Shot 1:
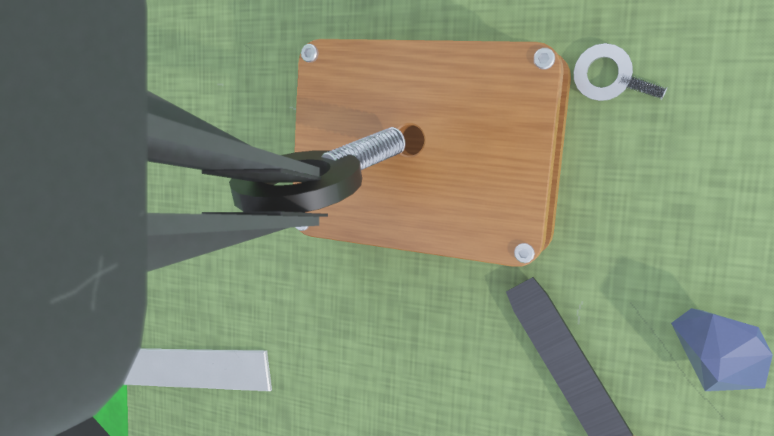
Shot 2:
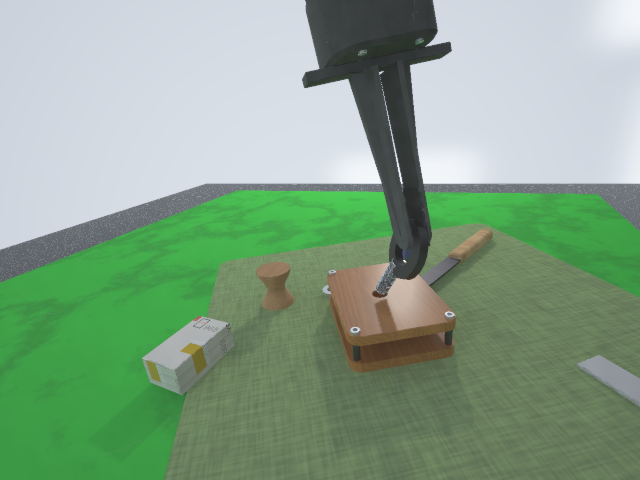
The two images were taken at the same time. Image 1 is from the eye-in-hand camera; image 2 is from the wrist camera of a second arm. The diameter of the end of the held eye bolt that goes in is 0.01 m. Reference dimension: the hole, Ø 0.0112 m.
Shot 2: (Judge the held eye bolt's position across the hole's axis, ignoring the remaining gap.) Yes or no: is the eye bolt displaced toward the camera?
Yes
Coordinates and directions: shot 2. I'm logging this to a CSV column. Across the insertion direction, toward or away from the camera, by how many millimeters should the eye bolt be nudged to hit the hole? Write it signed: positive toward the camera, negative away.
-3
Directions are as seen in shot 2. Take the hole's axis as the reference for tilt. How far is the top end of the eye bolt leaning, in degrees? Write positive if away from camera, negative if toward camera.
-18°
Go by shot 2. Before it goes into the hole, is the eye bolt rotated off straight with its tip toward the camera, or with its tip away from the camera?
It's rotated with its tip away from the camera.
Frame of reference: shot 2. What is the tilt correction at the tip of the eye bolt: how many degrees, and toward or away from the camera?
18° toward the camera
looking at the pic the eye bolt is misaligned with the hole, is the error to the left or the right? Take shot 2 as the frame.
to the right
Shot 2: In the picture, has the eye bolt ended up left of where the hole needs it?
No
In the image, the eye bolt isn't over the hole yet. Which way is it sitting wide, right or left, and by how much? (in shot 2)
Right, 1 mm
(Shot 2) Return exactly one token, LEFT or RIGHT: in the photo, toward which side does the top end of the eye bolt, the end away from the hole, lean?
RIGHT
